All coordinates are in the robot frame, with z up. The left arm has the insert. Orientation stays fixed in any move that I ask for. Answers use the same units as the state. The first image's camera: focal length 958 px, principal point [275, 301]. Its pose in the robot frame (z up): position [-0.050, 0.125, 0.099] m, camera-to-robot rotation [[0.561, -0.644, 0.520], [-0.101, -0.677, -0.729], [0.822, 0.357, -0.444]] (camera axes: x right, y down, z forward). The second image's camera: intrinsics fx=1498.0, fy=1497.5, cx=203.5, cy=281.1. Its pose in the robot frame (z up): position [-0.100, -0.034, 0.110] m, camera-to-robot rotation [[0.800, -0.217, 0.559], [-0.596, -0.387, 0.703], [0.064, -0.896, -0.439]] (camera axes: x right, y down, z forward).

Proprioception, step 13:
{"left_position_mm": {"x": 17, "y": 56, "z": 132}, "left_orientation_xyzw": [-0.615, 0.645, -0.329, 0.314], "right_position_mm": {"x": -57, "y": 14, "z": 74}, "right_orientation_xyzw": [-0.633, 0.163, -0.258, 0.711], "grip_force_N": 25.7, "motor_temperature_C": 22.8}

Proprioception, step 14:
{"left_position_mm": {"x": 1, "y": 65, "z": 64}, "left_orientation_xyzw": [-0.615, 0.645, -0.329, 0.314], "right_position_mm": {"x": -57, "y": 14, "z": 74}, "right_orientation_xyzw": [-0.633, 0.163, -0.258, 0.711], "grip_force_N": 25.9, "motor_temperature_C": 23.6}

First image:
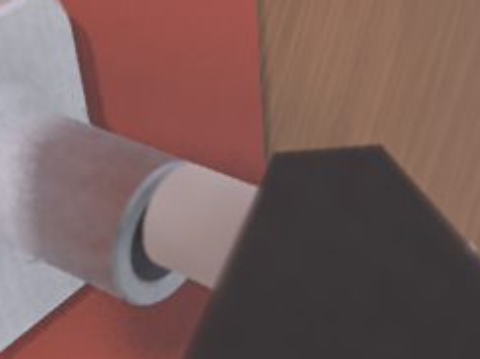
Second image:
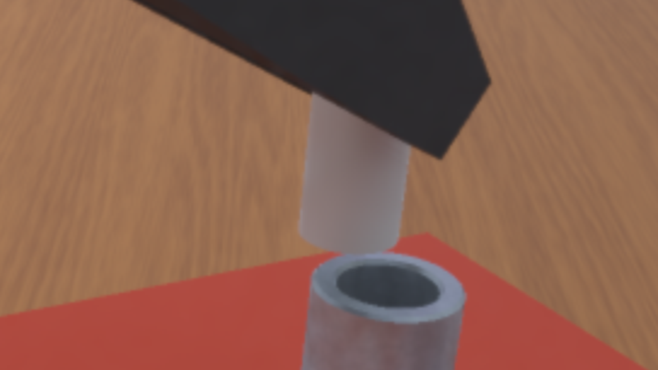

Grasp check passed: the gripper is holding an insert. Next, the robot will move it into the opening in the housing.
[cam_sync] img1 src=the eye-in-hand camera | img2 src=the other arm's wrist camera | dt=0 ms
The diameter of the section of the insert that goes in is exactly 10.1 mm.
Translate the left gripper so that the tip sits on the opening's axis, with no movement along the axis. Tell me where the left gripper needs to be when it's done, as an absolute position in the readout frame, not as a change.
{"x": 2, "y": 60, "z": 64}
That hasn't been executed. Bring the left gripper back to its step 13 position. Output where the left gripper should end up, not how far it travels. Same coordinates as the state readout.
{"x": 17, "y": 56, "z": 132}
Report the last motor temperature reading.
23.6 C
